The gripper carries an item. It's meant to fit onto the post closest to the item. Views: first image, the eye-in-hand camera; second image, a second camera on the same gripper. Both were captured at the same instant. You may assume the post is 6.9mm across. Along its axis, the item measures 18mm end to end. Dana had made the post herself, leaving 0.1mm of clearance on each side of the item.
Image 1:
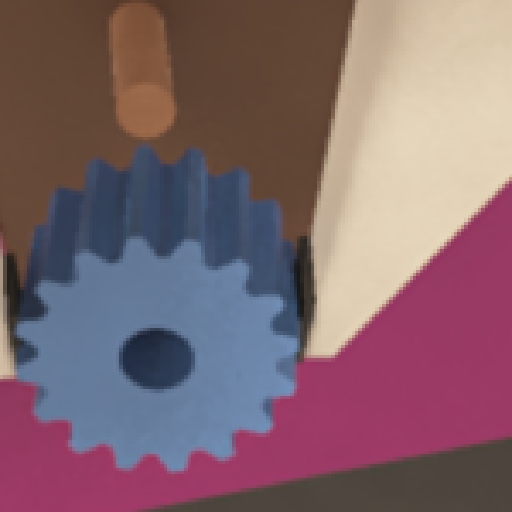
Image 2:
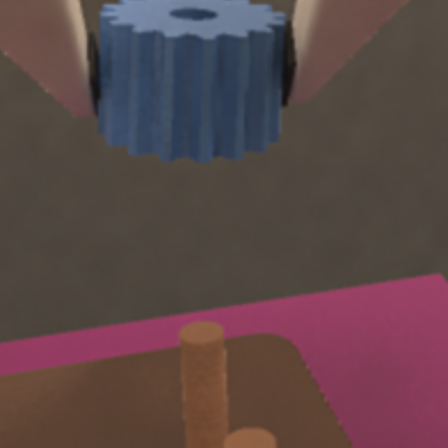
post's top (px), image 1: (146, 111)
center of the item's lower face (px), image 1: (163, 261)
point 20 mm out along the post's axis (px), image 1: (155, 193)
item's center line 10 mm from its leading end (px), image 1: (159, 314)
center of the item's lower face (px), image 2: (189, 131)
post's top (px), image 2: (201, 332)
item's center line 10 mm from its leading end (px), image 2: (191, 66)
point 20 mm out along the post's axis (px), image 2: (194, 213)
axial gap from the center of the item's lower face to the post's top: 32.8 mm
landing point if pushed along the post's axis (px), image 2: (200, 329)
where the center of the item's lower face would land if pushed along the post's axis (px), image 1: (147, 117)
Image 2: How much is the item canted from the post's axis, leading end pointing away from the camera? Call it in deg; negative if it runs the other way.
0
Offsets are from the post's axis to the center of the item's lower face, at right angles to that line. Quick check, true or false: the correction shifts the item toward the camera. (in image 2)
True
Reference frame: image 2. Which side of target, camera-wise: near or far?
Far.
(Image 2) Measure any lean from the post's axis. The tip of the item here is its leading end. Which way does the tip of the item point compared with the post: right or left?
Left
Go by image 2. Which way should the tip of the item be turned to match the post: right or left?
Right
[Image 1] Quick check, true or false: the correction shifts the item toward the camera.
True
